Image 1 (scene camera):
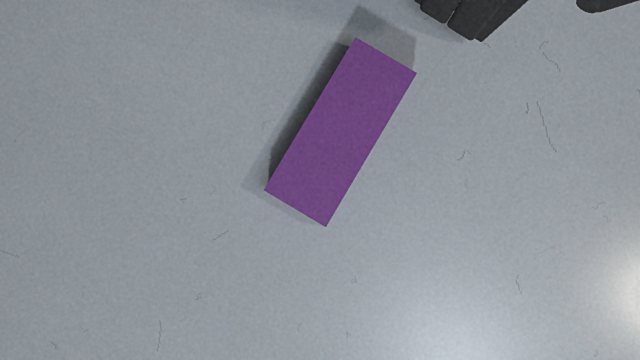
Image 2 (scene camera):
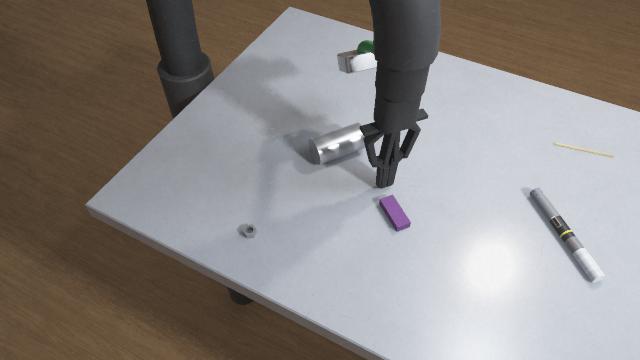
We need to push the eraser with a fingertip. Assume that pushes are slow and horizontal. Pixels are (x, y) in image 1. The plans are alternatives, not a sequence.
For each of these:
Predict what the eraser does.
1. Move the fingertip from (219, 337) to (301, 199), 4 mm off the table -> It slides along with almost no turn.
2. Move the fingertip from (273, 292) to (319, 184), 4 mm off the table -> It slides along with almost no turn.
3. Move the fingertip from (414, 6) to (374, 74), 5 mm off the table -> It slides along with almost no turn.
